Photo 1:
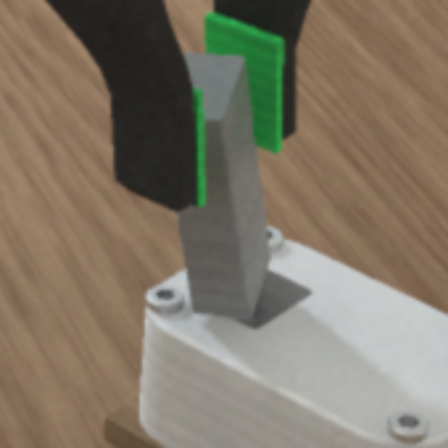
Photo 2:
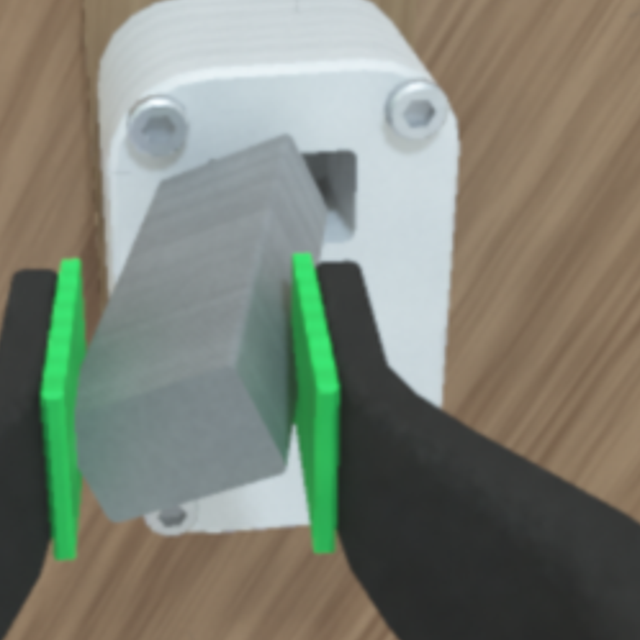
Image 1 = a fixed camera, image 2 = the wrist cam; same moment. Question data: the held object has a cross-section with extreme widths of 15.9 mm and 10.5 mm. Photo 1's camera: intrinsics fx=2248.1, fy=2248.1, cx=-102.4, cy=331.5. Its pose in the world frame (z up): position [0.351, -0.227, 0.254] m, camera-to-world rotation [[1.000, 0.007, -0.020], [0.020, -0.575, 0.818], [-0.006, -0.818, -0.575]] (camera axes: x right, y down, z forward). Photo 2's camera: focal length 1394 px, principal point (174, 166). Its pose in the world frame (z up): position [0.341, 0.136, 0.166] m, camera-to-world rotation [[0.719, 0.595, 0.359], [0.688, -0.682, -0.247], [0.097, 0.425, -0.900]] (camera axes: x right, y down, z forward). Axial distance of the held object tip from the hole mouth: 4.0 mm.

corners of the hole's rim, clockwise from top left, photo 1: (203, 303), (263, 266), (315, 292), (255, 330)
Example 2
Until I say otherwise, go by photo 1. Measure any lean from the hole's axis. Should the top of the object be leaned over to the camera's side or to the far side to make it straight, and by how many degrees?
To the far side, 12 degrees.
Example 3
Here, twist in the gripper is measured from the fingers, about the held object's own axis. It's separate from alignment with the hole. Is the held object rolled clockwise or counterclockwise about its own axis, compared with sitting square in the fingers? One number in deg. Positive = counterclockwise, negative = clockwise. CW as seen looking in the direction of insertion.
25
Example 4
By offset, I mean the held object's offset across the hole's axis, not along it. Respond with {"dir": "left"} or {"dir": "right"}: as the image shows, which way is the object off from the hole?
{"dir": "left"}
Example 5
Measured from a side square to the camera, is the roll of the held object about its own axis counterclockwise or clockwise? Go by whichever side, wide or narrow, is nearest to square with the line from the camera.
clockwise
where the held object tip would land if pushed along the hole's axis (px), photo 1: (230, 302)
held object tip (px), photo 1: (232, 284)
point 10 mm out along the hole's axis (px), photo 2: (296, 243)
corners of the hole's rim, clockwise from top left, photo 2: (204, 159), (358, 149), (354, 241), (205, 252)
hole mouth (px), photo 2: (281, 201)
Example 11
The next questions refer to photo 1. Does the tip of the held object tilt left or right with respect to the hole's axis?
right
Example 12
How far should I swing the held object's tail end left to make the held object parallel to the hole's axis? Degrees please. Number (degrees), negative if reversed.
-10
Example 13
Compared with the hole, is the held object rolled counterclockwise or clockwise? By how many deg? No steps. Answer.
25 degrees counterclockwise
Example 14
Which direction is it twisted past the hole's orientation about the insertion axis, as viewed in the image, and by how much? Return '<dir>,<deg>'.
counterclockwise,25
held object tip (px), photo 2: (242, 198)
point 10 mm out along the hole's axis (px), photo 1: (264, 250)
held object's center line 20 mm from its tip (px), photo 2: (216, 289)
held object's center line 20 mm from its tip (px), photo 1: (219, 200)
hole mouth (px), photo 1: (259, 298)
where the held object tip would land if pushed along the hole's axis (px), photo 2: (237, 182)
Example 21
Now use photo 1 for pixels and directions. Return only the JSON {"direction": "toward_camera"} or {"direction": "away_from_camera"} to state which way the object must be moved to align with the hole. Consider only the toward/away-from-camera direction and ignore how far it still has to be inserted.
{"direction": "away_from_camera"}
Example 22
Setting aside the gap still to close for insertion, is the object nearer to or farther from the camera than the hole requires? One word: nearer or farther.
nearer
